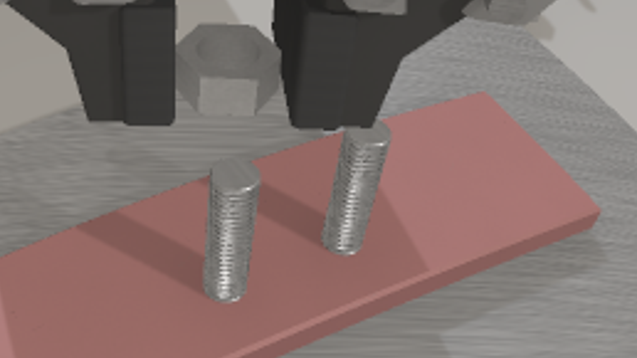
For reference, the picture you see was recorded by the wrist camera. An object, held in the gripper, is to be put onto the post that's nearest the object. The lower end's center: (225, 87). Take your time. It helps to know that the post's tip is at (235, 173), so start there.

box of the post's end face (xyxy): [210, 156, 260, 190]
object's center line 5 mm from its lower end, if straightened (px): (227, 60)
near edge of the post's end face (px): (234, 190)
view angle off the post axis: 46 deg

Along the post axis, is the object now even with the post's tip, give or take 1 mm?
no
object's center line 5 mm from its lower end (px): (227, 60)
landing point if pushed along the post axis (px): (219, 171)
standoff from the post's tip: 16.8 mm

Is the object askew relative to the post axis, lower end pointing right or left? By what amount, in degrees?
0 deg
